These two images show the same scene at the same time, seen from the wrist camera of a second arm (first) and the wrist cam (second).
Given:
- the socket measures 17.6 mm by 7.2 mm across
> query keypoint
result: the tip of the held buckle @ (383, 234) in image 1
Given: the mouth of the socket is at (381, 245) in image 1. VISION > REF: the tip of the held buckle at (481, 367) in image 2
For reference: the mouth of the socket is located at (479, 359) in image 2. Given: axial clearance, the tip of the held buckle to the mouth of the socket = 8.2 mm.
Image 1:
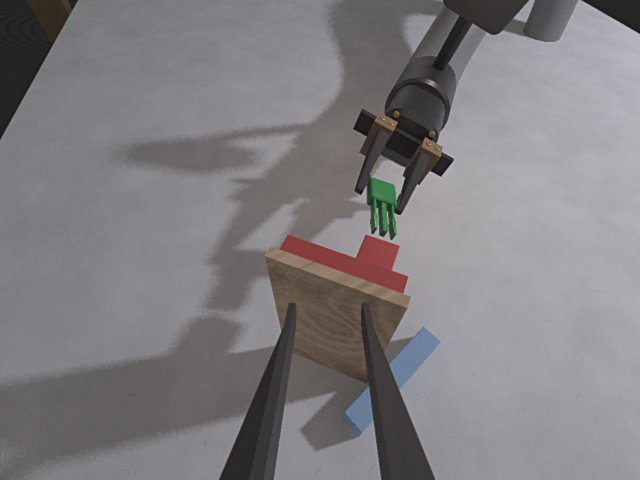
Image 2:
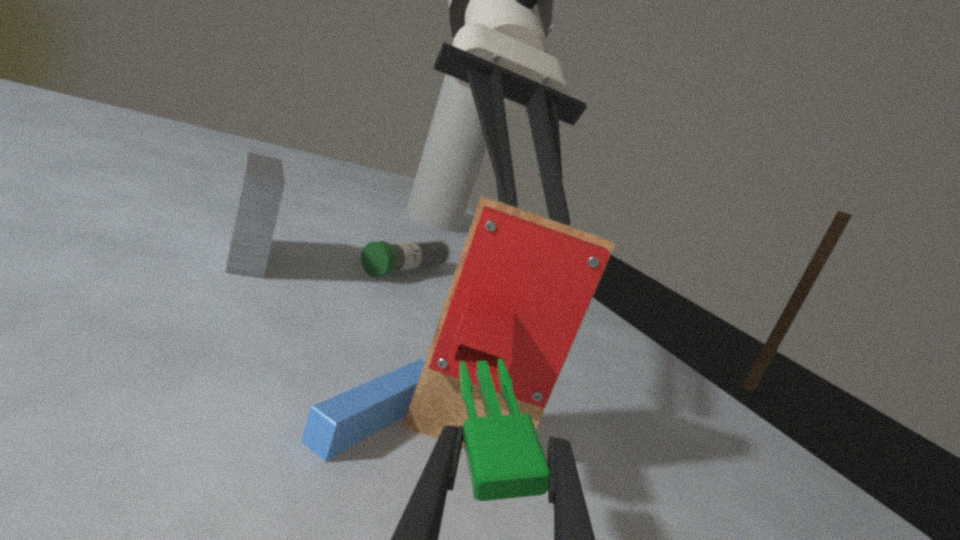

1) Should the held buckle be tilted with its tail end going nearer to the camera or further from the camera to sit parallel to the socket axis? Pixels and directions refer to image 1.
Nearer
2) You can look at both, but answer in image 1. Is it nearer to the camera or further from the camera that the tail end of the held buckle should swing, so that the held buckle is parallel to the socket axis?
Nearer
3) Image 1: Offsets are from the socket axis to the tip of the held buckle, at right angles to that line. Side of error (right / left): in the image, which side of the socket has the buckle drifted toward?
Left
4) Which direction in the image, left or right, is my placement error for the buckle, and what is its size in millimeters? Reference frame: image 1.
Left, 1 mm
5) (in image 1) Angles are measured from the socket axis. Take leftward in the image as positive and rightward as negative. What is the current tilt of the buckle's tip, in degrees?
-17°
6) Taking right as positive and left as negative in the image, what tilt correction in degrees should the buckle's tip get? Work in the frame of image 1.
-17°
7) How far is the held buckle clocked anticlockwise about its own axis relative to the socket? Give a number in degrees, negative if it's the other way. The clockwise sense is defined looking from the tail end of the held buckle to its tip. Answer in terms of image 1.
+16
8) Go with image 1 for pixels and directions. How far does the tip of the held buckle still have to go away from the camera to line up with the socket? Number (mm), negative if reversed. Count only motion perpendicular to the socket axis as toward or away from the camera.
+1
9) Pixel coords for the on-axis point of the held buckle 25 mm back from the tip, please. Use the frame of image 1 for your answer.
(382, 207)
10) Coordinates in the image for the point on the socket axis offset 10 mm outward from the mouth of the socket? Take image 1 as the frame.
(385, 233)
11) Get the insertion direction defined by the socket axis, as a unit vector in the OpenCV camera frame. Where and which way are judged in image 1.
[-0.36, 0.74, -0.56]
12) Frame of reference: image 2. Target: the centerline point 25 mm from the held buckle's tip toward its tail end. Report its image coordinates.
(494, 418)
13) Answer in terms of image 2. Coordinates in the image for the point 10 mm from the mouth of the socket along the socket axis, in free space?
(476, 372)
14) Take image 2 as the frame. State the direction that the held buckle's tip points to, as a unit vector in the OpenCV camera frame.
[-0.16, -0.46, 0.87]
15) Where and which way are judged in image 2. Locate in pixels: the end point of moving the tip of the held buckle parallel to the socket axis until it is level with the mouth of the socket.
(482, 357)
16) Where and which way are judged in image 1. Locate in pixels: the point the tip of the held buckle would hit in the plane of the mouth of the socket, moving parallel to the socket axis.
(380, 243)
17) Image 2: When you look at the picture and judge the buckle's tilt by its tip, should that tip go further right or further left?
The tip should go further right.
